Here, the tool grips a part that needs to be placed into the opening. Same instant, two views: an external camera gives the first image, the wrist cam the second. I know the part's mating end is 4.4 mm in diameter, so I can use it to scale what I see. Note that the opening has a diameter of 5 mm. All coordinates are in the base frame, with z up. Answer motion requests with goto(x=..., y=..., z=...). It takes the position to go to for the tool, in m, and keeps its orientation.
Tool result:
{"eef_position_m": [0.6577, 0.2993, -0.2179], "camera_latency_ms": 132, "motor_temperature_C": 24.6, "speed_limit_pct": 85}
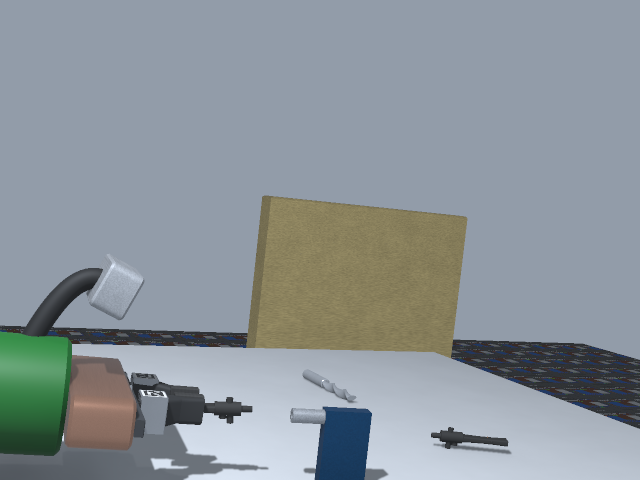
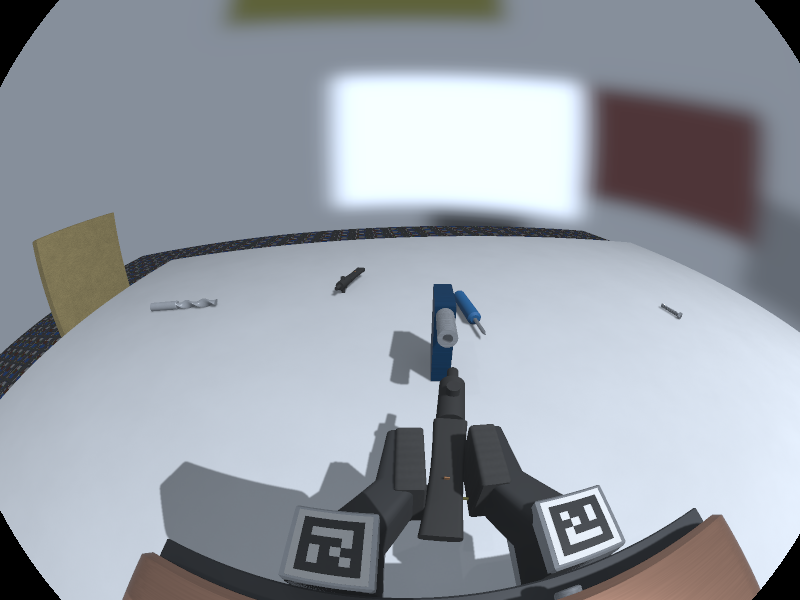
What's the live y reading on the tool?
0.2993
